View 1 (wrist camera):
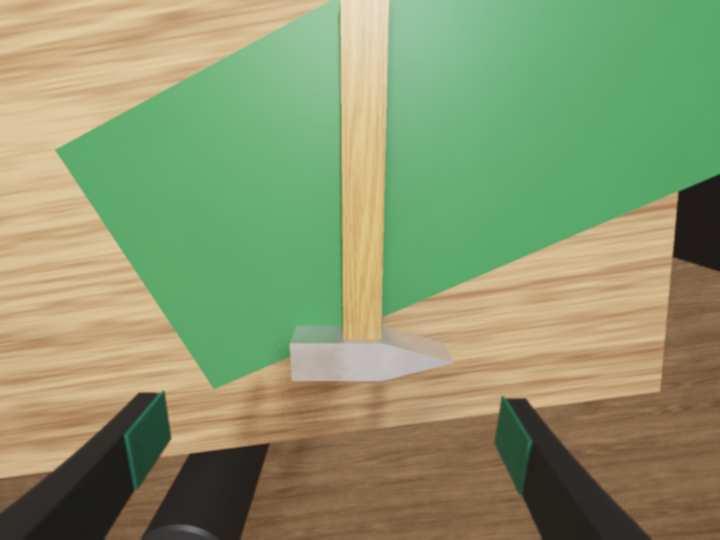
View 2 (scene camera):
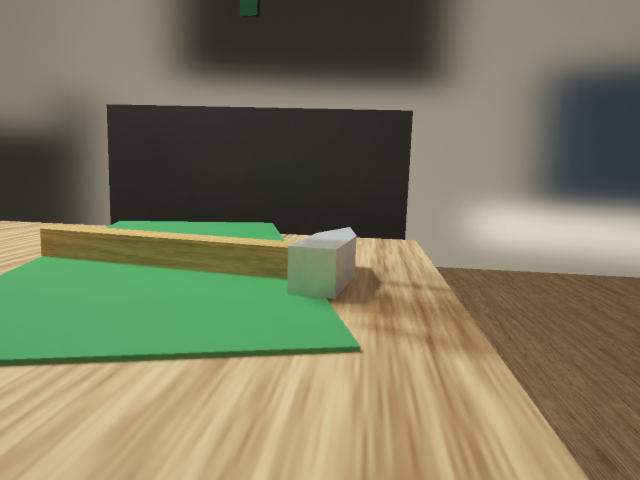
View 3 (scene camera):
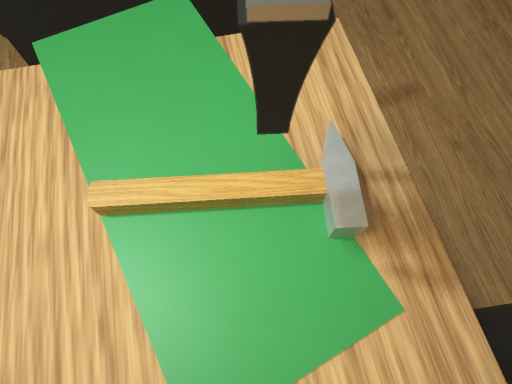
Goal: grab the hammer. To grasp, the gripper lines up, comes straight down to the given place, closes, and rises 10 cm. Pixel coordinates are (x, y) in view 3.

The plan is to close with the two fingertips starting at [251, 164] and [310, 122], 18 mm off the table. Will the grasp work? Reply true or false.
false
